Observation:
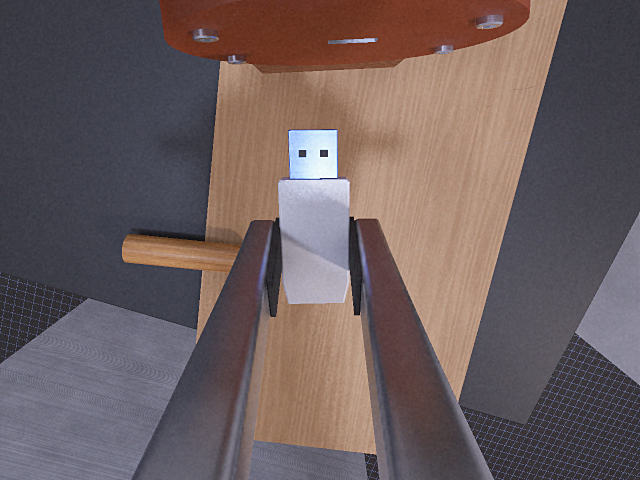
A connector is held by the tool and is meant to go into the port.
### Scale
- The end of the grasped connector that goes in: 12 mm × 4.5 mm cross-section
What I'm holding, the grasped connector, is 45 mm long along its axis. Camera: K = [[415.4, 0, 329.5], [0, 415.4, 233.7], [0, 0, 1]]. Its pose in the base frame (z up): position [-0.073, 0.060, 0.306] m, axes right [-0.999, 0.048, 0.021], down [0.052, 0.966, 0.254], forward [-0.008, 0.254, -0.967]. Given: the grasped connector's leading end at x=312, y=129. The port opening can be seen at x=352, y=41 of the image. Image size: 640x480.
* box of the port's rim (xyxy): [327, 38, 378, 44]
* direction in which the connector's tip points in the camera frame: [-0.01, -0.97, -0.25]
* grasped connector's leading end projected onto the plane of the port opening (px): x=307, y=37

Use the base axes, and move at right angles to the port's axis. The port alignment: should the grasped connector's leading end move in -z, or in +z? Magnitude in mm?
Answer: -z, 7 mm

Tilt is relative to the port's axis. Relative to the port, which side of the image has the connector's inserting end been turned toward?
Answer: Right

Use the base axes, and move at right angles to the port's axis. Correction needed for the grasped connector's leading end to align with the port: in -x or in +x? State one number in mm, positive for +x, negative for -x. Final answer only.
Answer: -11

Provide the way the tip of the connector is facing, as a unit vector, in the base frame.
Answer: [-0.04, -1.00, 0.00]

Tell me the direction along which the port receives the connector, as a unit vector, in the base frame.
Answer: [0.00, -1.00, 0.00]

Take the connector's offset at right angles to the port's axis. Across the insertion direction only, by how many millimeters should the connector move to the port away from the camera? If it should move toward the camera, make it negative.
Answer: +7 mm

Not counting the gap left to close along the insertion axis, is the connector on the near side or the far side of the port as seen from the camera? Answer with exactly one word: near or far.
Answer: near
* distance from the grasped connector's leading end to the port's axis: 13 mm
